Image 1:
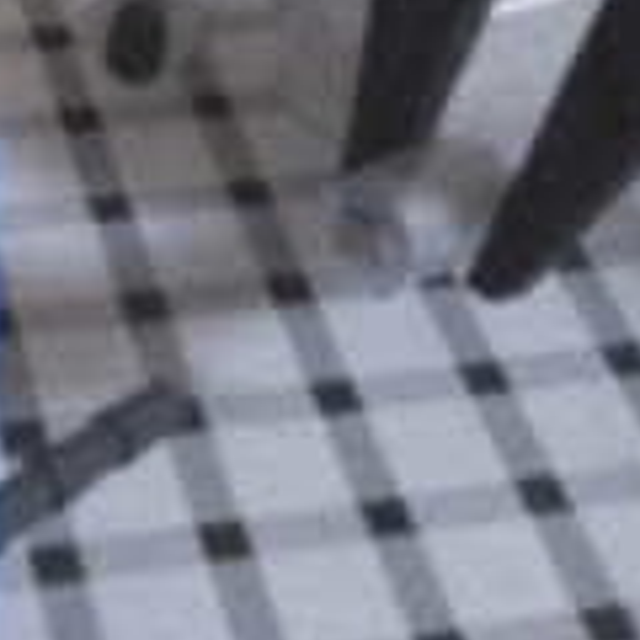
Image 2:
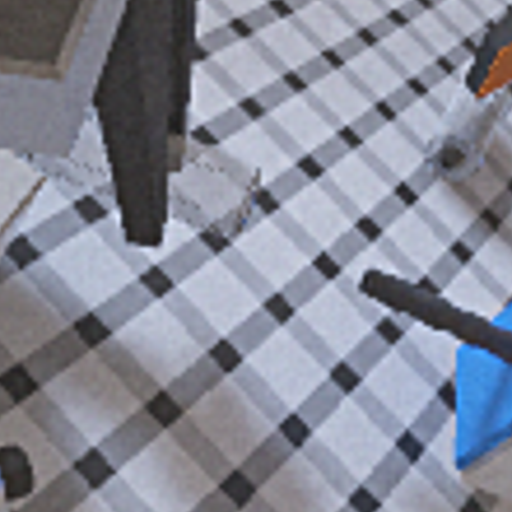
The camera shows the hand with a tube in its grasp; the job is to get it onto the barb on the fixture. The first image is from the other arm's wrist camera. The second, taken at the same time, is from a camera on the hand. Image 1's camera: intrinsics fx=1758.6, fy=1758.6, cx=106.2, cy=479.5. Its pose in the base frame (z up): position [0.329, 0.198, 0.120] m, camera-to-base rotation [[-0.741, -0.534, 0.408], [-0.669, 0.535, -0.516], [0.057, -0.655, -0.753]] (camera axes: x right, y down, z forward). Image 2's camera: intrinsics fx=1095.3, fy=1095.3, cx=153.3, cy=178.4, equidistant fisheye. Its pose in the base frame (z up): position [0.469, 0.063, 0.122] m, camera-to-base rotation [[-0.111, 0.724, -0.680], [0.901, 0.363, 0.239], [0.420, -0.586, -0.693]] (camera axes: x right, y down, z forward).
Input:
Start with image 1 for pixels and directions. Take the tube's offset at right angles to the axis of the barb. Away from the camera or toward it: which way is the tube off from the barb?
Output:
toward
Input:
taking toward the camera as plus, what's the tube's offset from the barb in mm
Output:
+3.0 mm
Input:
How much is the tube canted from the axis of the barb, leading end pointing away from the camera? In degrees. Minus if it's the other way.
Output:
-7
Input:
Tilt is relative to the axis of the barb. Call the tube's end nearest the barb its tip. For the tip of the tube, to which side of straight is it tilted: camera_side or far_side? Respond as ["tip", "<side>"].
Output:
["tip", "camera_side"]
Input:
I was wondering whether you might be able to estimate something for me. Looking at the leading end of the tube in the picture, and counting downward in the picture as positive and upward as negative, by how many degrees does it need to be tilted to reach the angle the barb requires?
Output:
+6°
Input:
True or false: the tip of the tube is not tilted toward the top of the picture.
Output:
False
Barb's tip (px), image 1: (172, 400)
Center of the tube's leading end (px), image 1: (357, 241)
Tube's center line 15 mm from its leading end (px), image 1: (475, 187)
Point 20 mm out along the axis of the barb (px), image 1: (355, 278)
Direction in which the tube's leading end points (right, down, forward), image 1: [-0.72, 0.37, -0.59]
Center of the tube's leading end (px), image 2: (248, 202)
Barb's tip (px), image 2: (366, 279)
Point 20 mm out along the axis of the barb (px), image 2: (232, 216)
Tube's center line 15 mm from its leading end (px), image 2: (132, 161)
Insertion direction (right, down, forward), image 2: [0.89, 0.42, 0.19]
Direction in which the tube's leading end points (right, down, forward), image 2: [0.94, 0.33, 0.06]
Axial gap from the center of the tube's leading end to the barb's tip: 19.8 mm
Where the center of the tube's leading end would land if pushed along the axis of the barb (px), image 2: (381, 266)
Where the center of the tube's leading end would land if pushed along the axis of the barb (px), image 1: (173, 360)
